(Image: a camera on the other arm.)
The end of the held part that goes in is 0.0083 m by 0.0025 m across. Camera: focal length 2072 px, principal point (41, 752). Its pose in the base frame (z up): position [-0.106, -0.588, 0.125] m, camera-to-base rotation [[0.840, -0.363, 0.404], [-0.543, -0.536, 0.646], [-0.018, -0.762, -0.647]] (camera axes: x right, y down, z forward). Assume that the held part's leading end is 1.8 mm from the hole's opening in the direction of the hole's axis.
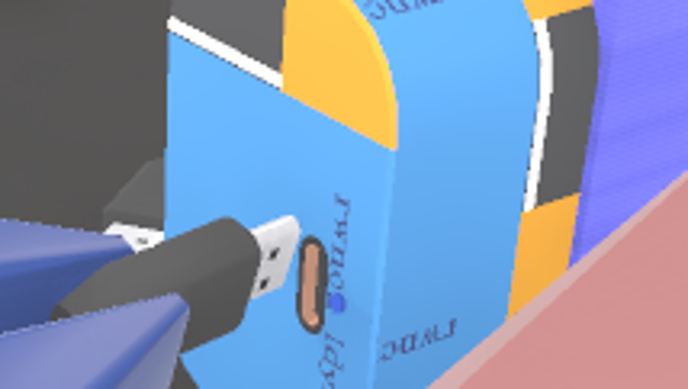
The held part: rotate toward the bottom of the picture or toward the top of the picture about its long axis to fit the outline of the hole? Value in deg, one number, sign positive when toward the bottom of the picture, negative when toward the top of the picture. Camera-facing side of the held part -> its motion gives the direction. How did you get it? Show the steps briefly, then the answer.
Across its tip, its midline runs from (276, 243) to (293, 258)
Matched to the hole, that would run from (275, 246) to (294, 255)
So it's rolled about 16° toward the bottom of the picture
Final answer: -16
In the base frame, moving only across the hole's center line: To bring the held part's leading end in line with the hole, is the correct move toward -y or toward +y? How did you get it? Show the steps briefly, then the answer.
Move toward the bottom of the picture ≈ 4.0 mm, along [0.00, -0.56, -0.83]
Move further from the camera ≈ -0.1 mm, along [0.00, 0.83, -0.56]
y: 4.0 × -0.56 + -0.1 × 0.83 = -2.3 mm
Final answer: -y
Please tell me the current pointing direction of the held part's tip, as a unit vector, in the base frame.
[0.99, 0.11, 0.00]
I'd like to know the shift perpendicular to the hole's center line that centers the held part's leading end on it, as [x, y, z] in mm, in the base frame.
[0.0, -2.3, -3.3]
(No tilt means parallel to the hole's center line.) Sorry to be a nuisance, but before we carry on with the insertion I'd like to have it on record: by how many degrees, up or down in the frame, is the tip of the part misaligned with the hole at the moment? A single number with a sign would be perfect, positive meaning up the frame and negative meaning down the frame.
+4°
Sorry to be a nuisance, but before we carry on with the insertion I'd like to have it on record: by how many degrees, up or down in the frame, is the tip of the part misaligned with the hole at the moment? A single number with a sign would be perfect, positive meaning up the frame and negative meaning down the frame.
+4°
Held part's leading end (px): (284, 250)
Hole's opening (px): (312, 285)
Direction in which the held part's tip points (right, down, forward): [0.77, -0.42, 0.48]
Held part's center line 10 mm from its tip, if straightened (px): (201, 278)
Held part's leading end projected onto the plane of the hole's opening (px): (299, 245)
